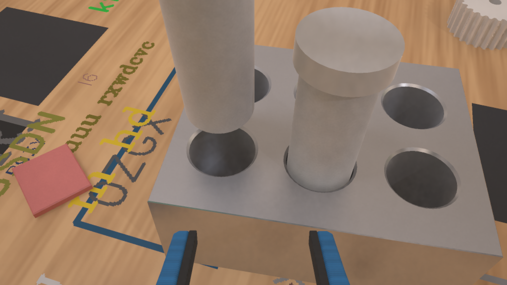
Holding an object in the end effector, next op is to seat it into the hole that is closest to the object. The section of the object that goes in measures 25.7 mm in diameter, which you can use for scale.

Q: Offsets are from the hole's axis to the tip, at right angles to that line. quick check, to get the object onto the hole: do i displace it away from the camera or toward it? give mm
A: toward the camera, 4.3 mm

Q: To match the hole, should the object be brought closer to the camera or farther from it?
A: Closer

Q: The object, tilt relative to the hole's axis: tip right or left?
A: right

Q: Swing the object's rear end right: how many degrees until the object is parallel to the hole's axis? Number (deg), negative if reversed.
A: 2.0

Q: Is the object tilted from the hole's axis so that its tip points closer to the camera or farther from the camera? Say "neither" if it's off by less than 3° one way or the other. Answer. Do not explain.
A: farther

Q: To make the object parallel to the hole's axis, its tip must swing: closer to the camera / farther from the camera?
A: closer
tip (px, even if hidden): (220, 106)
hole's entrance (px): (222, 147)
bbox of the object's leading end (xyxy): [189, 82, 251, 132]
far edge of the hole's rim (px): (220, 123)
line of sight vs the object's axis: 37.2°
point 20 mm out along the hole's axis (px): (220, 113)

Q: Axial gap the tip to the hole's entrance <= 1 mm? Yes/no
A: no
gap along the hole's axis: 19.3 mm
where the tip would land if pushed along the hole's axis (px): (222, 139)
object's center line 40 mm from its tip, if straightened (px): (214, 11)
